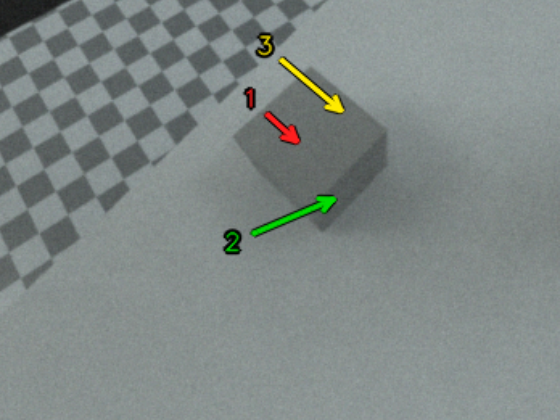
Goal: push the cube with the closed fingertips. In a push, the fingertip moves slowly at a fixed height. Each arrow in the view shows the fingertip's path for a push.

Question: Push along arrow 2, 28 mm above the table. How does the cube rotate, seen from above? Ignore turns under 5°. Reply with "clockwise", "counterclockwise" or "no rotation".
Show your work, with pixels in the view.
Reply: The push goes from [253, 233] to [332, 199].
In the view, it goes mostly right.
The center of mass is at [316, 152].
The push's line passes below the center of mass.
Pushing right, below the center of mass, turns it counterclockwise.
Answer: counterclockwise
